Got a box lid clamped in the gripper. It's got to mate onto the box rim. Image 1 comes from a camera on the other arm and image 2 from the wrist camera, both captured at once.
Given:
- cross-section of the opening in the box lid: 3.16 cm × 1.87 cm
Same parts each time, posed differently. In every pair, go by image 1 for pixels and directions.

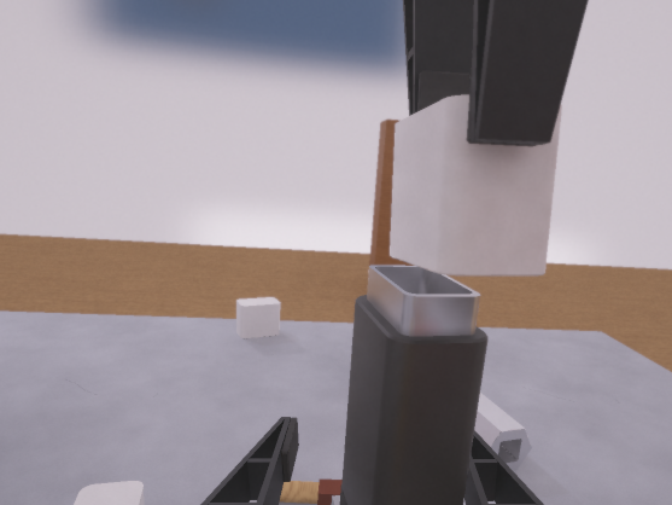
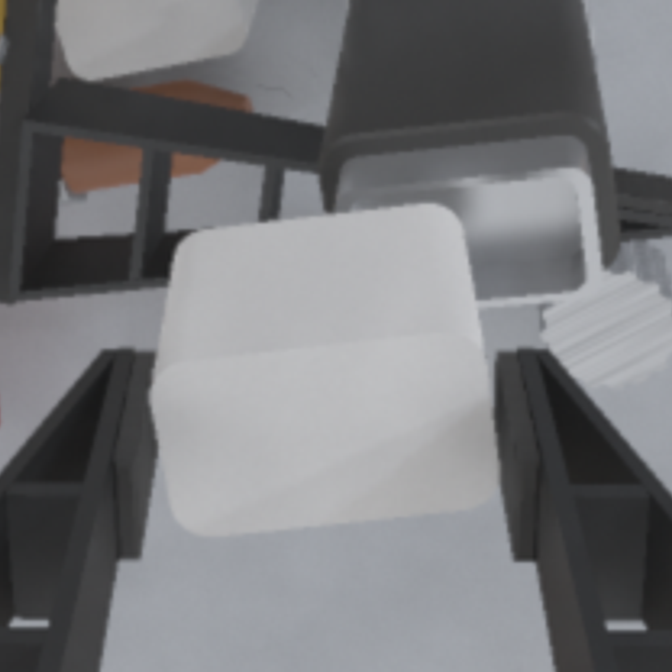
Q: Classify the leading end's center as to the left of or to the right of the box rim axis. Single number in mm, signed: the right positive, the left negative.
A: +8
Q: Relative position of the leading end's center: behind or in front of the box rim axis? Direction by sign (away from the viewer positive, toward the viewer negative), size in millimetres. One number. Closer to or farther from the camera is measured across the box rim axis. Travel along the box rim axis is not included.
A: -15
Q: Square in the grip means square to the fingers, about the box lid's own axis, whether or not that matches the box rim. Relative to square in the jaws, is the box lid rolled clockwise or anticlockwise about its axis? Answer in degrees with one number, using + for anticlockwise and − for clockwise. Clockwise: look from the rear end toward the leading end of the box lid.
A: +7
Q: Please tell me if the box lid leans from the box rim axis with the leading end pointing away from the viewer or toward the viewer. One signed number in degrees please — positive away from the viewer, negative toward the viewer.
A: -4
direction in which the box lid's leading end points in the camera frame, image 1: [-0.03, 0.98, 0.18]

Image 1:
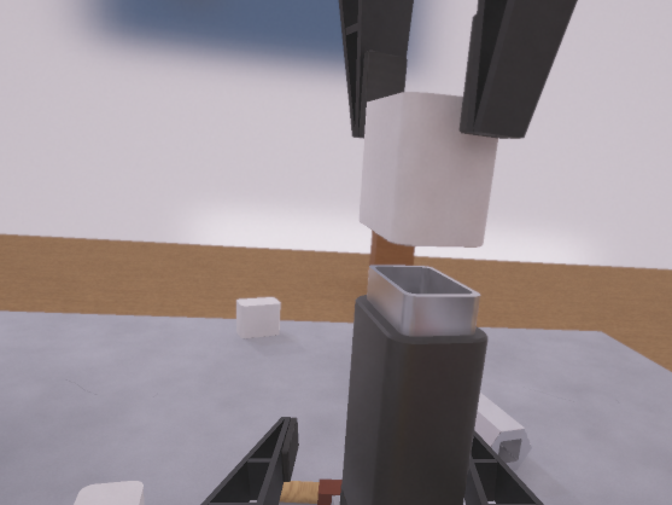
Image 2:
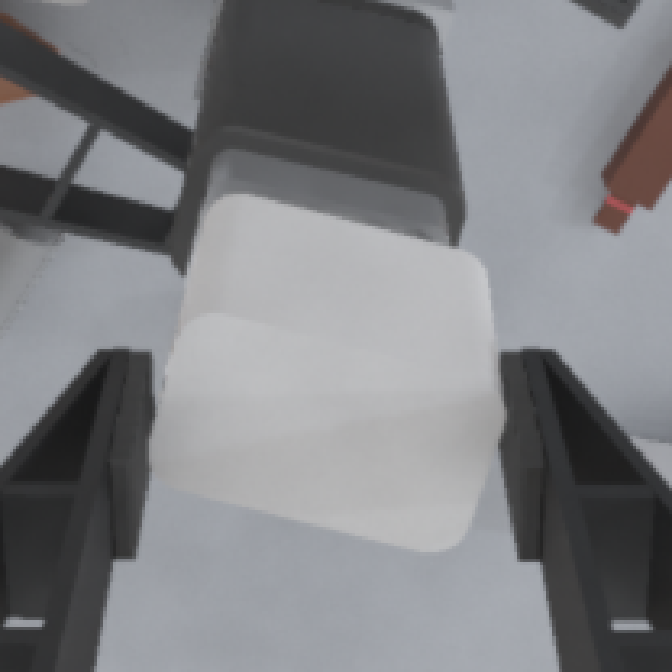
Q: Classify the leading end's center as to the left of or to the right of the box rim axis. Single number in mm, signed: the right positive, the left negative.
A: -2
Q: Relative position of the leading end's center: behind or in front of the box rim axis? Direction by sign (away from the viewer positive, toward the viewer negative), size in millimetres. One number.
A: +1
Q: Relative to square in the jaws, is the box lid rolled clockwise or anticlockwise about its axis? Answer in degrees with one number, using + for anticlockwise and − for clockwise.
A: -15
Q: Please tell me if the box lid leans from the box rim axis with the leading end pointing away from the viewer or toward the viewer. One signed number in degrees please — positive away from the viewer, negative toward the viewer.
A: +2
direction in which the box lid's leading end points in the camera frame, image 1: [-0.07, 0.95, 0.29]

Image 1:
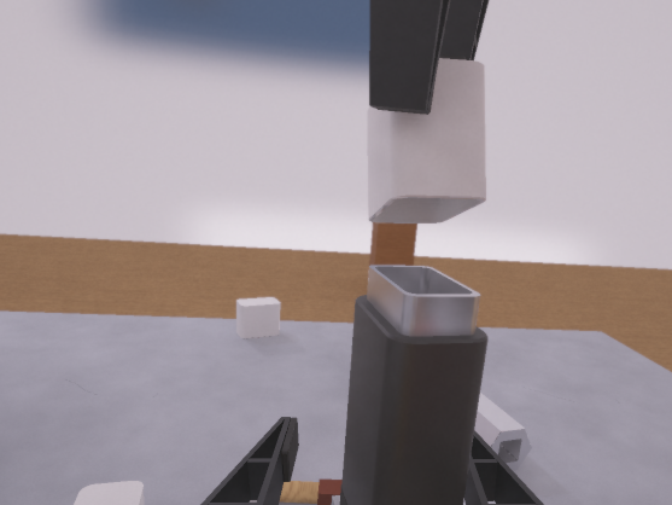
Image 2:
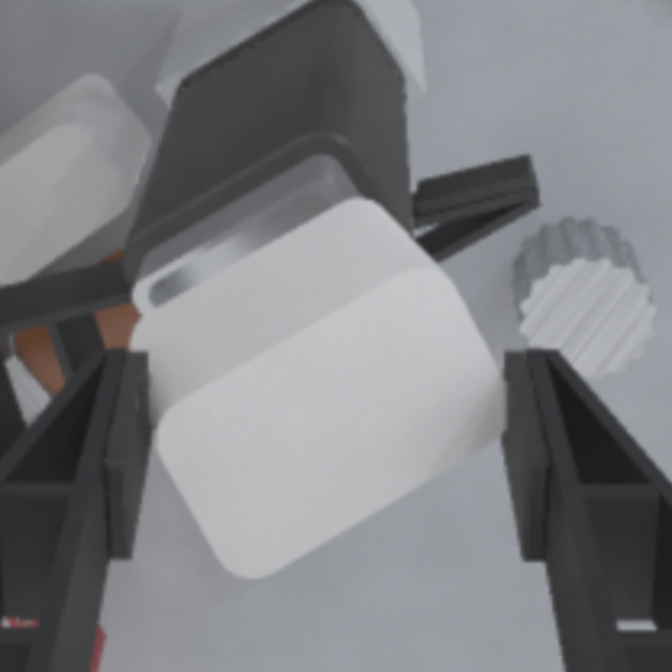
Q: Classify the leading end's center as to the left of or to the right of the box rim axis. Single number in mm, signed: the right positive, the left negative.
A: -1
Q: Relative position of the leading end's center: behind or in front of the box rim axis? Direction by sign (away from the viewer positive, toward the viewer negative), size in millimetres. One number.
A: +4
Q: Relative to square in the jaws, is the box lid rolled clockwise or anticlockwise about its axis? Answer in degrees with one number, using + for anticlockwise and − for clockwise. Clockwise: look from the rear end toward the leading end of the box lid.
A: +27
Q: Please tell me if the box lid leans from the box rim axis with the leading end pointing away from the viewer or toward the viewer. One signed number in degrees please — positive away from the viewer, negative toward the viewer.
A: -15
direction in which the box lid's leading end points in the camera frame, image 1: [0.01, 1.00, -0.01]

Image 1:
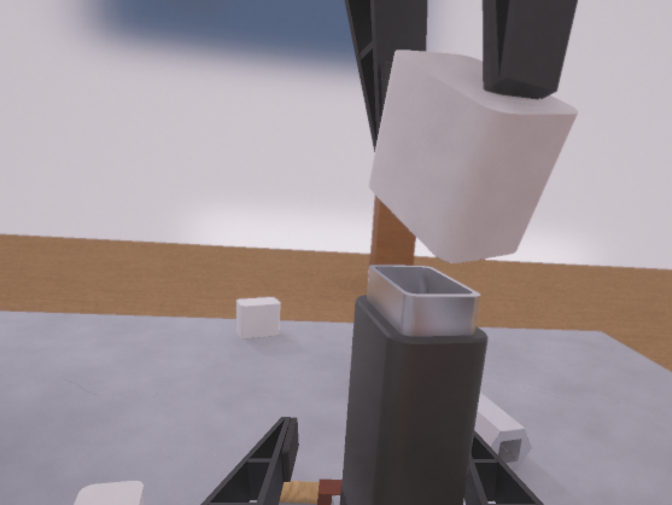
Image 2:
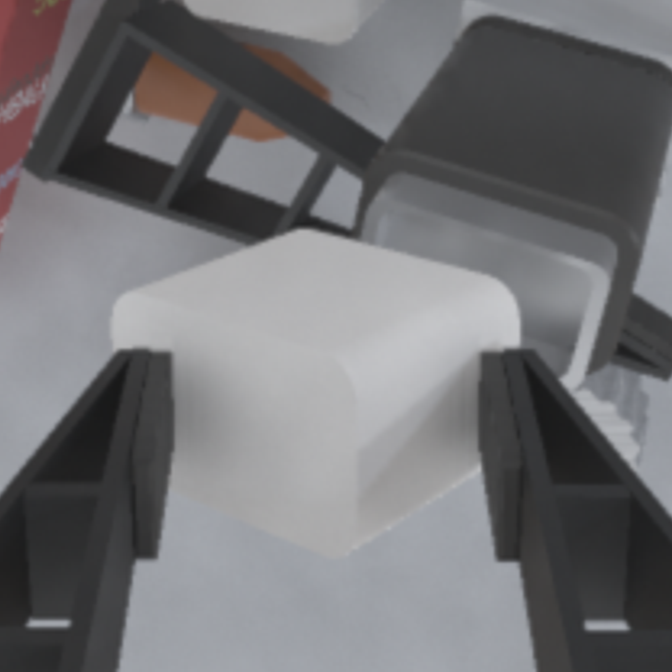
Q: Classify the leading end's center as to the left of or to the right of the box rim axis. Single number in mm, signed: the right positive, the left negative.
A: +3
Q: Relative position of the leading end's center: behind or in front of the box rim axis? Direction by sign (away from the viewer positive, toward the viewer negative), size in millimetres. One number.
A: -6
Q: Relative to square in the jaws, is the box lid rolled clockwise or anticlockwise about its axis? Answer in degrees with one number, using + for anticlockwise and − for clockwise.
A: 0
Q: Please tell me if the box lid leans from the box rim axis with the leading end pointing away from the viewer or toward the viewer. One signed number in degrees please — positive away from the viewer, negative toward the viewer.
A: +22
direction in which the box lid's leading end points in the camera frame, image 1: [-0.17, 0.77, 0.62]

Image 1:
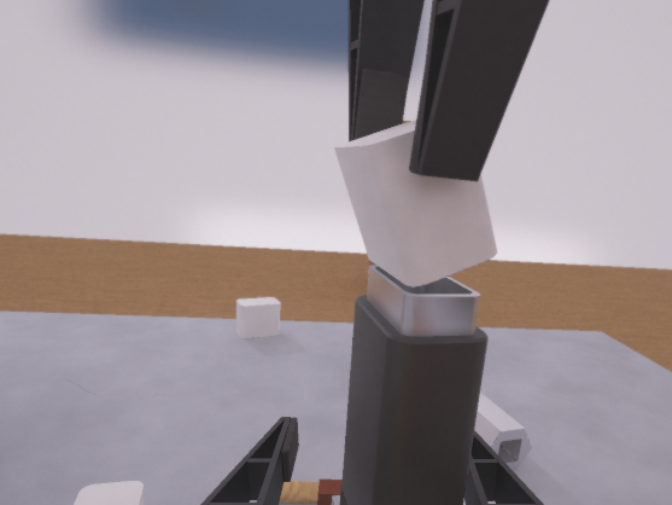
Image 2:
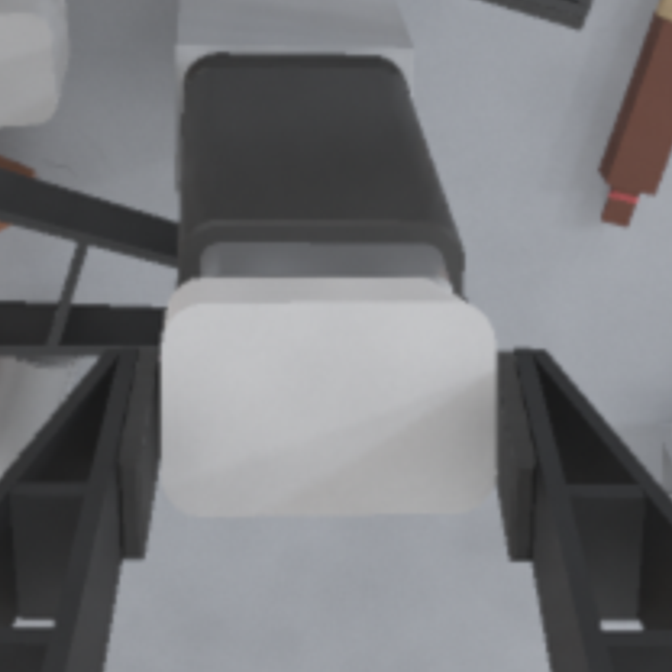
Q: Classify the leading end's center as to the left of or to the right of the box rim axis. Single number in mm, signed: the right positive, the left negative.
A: +1
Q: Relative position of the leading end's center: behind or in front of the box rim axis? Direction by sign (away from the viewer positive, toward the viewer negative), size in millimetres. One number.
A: -2
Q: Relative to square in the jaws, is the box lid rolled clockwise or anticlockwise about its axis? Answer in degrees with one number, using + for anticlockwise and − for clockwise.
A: 0
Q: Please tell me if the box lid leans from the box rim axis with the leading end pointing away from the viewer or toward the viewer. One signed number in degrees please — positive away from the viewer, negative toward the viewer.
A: +9
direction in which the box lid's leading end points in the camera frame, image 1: [0.29, 0.89, 0.34]

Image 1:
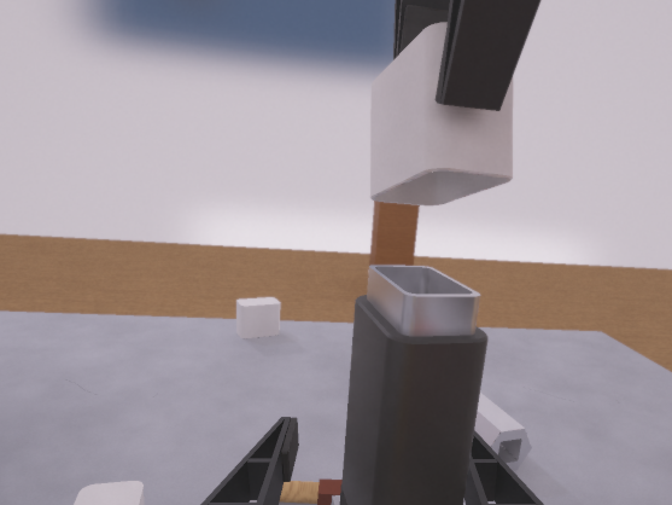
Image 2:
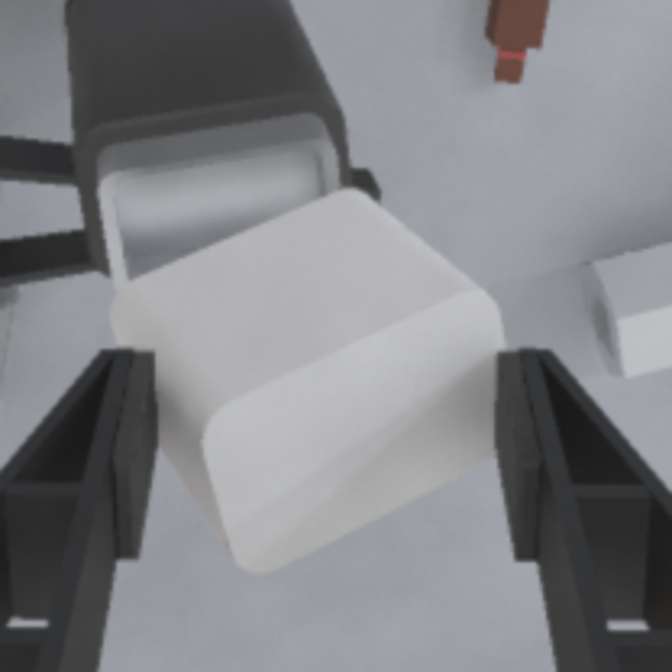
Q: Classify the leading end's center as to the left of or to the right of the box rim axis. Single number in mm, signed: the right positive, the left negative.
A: +1
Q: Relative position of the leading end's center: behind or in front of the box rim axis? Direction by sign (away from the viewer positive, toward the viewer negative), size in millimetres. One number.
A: +2
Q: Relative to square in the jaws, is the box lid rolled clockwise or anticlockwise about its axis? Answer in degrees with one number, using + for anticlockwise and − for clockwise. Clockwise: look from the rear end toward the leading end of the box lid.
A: +13
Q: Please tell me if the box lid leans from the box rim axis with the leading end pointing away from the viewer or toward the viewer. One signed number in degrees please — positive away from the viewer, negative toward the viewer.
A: -15
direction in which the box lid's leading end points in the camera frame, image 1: [-0.01, 1.00, 0.00]
